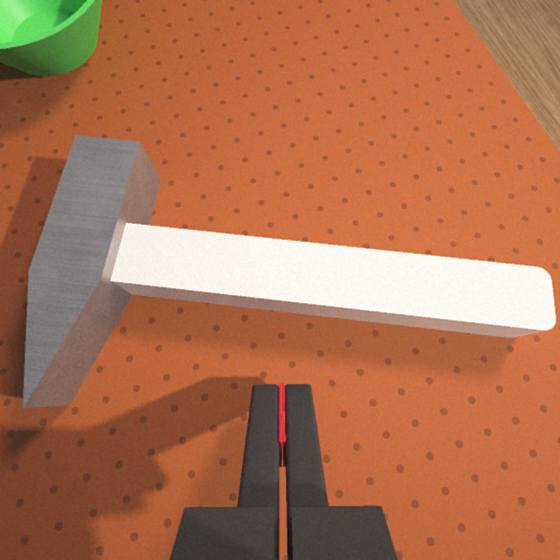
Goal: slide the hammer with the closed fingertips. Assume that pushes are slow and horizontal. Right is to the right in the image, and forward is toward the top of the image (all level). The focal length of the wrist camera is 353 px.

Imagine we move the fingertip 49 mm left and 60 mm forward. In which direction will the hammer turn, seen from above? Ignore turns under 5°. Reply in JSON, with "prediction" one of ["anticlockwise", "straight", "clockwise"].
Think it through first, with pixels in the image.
The push goes from (281, 394) to (170, 251).
In the image, it goes mostly up.
The center of mass is at (117, 249).
The push's line passes right of the center of mass.
Pushing up, right of the center of mass, turns it counterclockwise.
Answer: {"prediction": "anticlockwise"}
